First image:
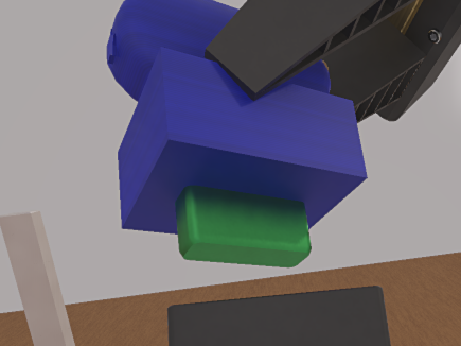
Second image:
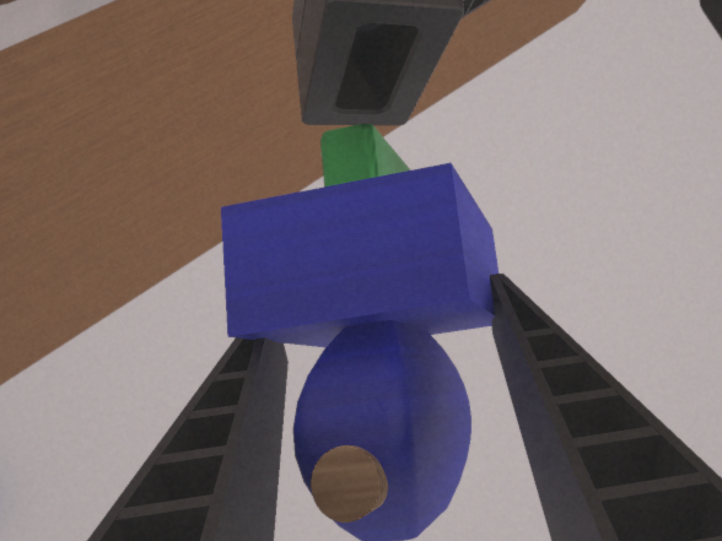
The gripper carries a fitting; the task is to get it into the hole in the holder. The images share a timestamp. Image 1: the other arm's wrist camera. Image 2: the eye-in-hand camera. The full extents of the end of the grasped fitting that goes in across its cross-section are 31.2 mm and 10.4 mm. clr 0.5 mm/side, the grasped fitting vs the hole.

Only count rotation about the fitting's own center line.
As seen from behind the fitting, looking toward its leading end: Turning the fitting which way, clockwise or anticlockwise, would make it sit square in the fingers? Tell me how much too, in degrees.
Clockwise, 14.8 degrees
